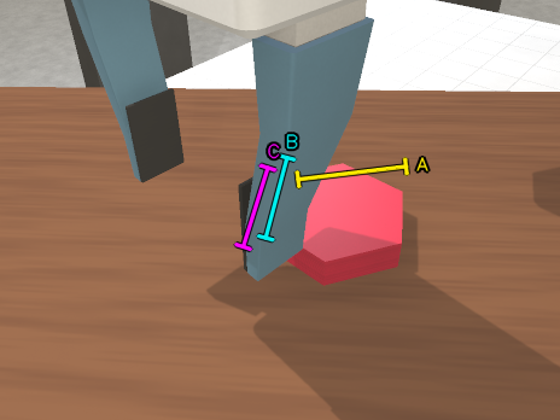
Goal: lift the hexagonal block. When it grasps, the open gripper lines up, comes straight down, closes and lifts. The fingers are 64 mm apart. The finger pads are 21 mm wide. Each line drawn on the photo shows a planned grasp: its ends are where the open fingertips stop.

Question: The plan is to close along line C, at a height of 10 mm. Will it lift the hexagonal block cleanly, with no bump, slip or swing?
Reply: No.
